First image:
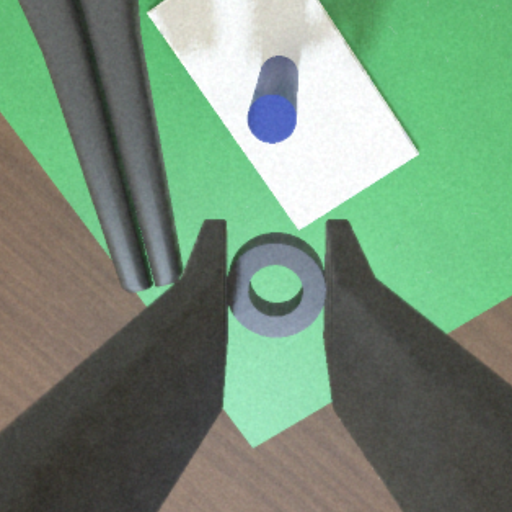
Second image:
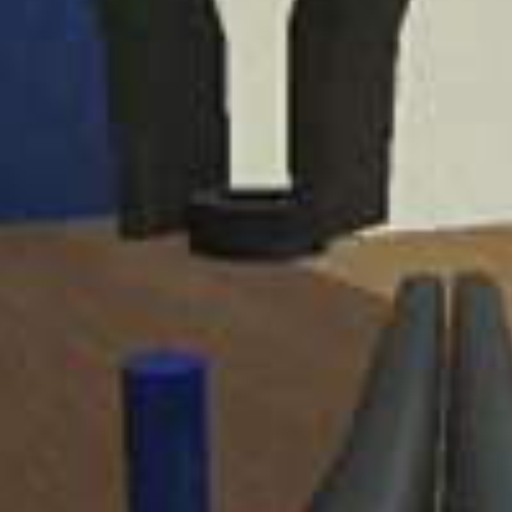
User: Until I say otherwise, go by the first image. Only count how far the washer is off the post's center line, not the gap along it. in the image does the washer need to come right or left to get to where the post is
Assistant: left
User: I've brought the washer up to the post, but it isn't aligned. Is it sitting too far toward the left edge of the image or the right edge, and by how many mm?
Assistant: The right edge, 4 mm
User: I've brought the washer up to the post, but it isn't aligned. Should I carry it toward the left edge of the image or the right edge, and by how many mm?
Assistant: The left edge, 4 mm
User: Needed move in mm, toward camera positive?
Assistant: 26 mm
